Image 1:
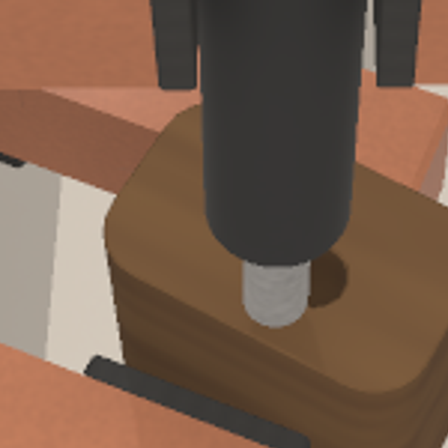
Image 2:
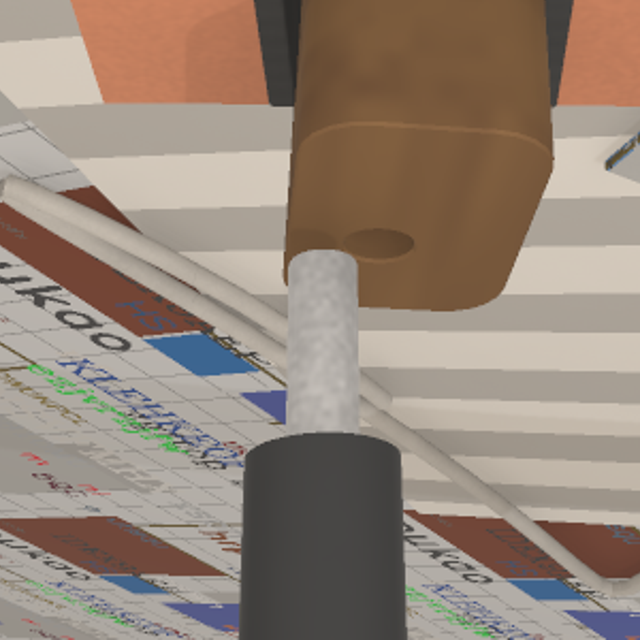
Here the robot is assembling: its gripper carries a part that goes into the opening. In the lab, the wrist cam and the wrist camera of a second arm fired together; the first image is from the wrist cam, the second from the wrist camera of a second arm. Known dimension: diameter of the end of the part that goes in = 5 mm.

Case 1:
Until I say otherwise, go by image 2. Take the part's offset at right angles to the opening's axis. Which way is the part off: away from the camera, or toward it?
toward

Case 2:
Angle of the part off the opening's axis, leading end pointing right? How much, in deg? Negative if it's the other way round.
-2

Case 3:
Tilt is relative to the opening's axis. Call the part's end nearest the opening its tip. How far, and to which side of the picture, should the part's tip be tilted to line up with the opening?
2° to the right

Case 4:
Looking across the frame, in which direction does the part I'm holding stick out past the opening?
To the left.

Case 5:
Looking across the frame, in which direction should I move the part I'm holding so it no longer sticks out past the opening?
To the right.
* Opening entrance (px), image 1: x=313, y=275
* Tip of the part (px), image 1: x=275, y=299
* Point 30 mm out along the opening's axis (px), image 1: x=317, y=71
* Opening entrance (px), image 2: x=378, y=246
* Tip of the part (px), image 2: x=322, y=263
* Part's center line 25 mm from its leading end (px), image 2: x=323, y=628
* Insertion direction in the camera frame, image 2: [-0.01, -0.81, 0.59]
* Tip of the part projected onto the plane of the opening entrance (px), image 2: x=324, y=236
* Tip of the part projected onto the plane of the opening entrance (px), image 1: x=275, y=311
